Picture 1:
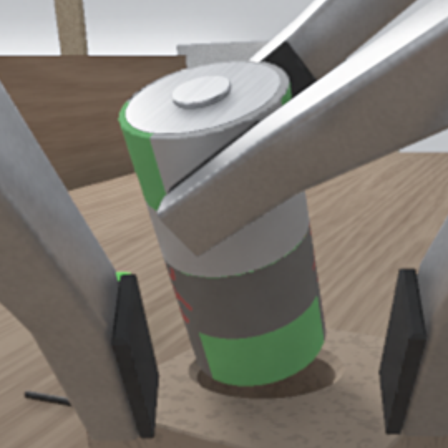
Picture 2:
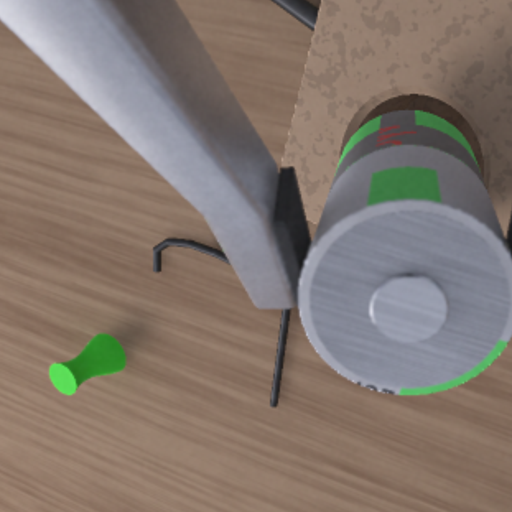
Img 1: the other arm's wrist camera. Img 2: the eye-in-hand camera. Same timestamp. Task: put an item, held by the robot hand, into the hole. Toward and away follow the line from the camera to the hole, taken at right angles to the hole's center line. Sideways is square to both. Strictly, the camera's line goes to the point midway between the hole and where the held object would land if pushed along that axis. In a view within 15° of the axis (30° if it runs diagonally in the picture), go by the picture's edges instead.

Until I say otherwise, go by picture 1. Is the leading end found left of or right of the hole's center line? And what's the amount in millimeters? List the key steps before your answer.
Leading end at (259, 340), hole at (265, 367)
Gap along the axis ≈ 7.8 mm
Pushed straight in, it lands at (260, 369)
Its miss has a component of 5.7 px left
Scale that way ≈ 3.95 px/mm
Offset = 5.7 / 3.95 = 1.4 mm
=> 1.4 mm left
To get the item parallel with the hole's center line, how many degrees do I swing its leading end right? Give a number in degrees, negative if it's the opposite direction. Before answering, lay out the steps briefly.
Leading end at (259, 340)
50 mm back along its center line: (215, 150)
If it were straight, that would be at (254, 123)
The difference has a component of 38.3 px left
At about 4.78 px/mm, that's 38.3 / 4.78 = 8.0 mm
Its rear end leans asin(8.0 / 50) = 9° that way, so its leading end points right
=> -9
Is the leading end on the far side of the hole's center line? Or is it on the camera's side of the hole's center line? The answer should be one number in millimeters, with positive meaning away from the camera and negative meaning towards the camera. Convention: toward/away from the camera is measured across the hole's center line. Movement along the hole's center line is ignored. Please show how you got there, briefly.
Picture 1: leading end at (259, 340), hole at (265, 367)
Picture 2: leading end at (407, 181), hole at (411, 169)
Let g be the gap along the axis, d the offset away from picture 1's camera, and s the offset to the right in picture 1
s ≈ -1.4 mm
In picture 1 it looks 6.6 mm out along the axis: 0.93 g + 0.37 d = 6.6
In picture 2 it looks 2.0 mm out along the axis: 0.4 g + 0.87 d - 0.29 s = 2.0
Solving: g = 7.8 mm, d = -1.8 mm
=> -1.8
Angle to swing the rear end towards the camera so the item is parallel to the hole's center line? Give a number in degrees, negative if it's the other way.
-20
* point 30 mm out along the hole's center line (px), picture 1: (263, 249)
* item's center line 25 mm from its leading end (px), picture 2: (408, 219)
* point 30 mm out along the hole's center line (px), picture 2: (360, 197)
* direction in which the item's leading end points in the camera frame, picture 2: [0.02, -0.45, 0.89]
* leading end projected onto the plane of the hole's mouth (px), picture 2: (418, 174)
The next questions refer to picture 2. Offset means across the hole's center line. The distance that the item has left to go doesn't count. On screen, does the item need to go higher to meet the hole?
Yes
